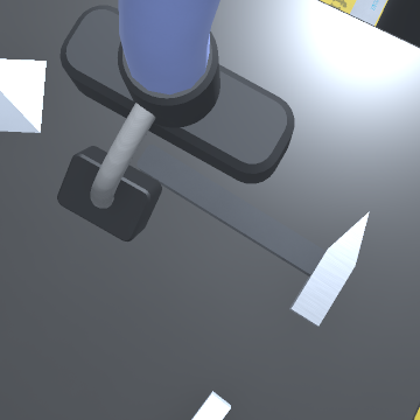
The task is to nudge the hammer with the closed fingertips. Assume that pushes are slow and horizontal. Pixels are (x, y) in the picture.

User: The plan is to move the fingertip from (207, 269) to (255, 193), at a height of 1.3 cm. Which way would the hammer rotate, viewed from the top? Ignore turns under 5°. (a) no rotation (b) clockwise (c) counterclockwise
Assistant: b
